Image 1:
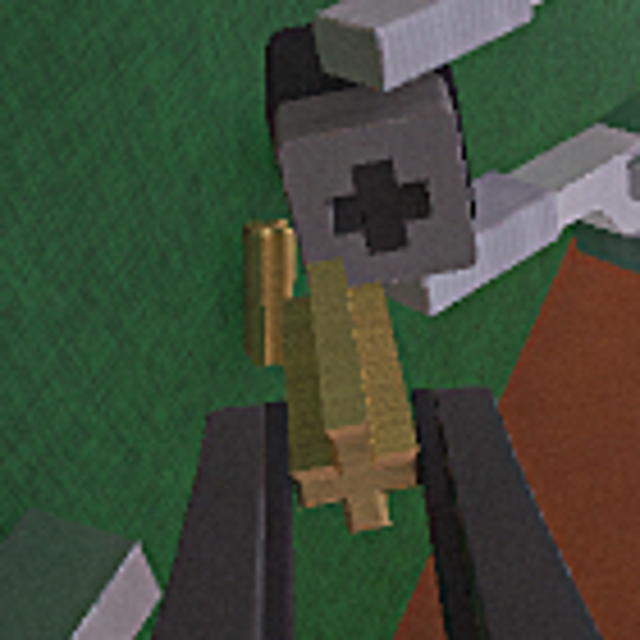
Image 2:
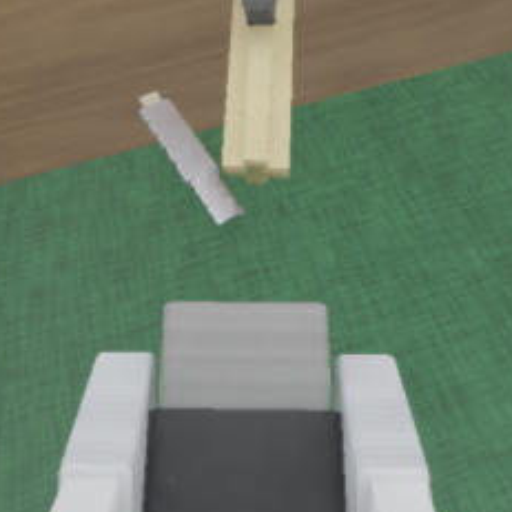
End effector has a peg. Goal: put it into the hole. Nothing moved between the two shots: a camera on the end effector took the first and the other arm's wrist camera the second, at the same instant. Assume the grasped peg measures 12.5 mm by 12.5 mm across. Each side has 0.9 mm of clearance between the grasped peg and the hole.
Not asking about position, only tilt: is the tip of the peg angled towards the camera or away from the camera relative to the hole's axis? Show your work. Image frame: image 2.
Tip at [255, 174]
30 mm back along its center line: [262, 27]
If it were straight, that would be at [255, 29]
The difference has a component of 2.6 px towards the camera
At about 2.25 px/mm, that's 2.6 / 2.25 = 1.2 mm
Its tail end leans asin(1.2 / 30) = 2° that way, so its tip points away from the camera
Final answer: Away
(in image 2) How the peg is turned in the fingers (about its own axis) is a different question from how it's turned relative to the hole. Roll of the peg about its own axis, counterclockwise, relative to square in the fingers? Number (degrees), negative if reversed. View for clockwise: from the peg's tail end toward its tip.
6
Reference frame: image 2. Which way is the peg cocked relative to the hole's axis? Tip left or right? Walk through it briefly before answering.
Tip at [255, 174]
30 mm back along its center line: [262, 27]
If it were straight, that would be at [255, 29]
The difference has a component of 7.2 px right
At about 4.84 px/mm, that's 7.2 / 4.84 = 1.5 mm
Its tail end leans asin(1.5 / 30) = 3° that way, so its tip points left
Final answer: Left
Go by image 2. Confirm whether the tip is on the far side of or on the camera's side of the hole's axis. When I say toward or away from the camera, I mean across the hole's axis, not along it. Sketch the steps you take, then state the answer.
Image 2: tip at [255, 174], hole at [245, 319]
Image 1: tip at [333, 303], hole at [380, 208]
Let g be the gap along the axis, d the offset away from image 2's camera, and s the offset to the right in image 2
s ≈ 1.6 mm
In image 2 it looks 24.2 mm out along the axis: 0.98 g - 0.19 d = 24.2
In image 1 it looks -7.4 mm across the axis (right is positive): -1.0 d - 0.05 s = -7.4
Solving: g = 26.1 mm, d = 7.3 mm
Final answer: Far side
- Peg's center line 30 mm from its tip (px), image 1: [352, 438]
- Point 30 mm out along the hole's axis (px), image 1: [397, 319]
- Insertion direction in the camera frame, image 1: [-0.08, -0.54, 0.83]
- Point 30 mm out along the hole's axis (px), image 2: [246, 139]
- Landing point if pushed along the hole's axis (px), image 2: [255, 328]
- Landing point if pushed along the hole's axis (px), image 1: [326, 208]
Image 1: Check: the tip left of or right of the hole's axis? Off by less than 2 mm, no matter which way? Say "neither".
Left
